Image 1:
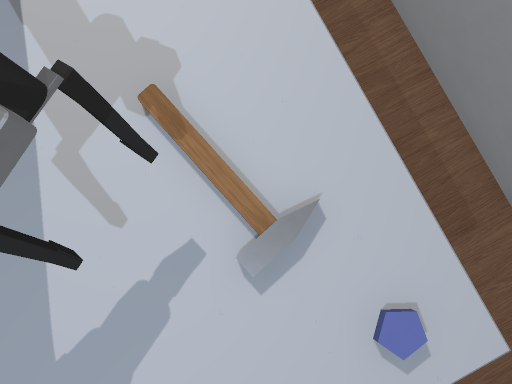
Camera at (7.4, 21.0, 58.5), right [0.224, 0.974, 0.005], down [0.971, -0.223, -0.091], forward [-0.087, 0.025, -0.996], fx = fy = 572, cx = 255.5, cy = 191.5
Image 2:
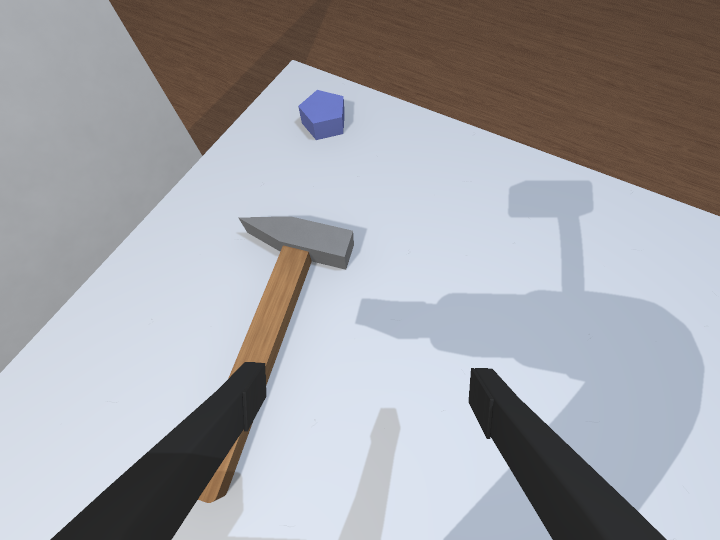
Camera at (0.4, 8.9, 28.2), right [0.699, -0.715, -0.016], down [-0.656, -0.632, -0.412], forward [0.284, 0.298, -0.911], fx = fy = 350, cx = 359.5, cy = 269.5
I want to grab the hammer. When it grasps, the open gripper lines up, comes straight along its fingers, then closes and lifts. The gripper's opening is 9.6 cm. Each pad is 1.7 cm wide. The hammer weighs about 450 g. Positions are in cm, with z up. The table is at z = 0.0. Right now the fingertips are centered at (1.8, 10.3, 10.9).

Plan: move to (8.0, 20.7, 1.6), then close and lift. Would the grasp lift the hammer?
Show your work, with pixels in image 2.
Open fingertips: (273, 251) and (385, 253)
Their height above the table: 1.6 cm
Way in: clear.
The fingers overlap it by 1.3 cm from their tips.
Width at the pads: 5.9 cm
Once gripped, the pads press on it about 10° from head-on.
Weight: about 450 g
Center of mass: (300, 251)
The pads can hold that.
Answer: Yes.

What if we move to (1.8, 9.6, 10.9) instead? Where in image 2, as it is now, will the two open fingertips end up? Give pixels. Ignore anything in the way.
(274, 389) and (480, 394)

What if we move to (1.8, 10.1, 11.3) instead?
(266, 381) and (475, 387)

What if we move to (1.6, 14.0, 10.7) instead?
(217, 330) and (405, 335)

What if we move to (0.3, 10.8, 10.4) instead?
(237, 396) and (437, 402)

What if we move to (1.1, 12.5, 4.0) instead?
(262, 376) and (406, 380)

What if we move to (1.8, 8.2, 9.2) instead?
(300, 415) and (493, 421)

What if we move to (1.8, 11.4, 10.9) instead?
(250, 362) and (449, 367)
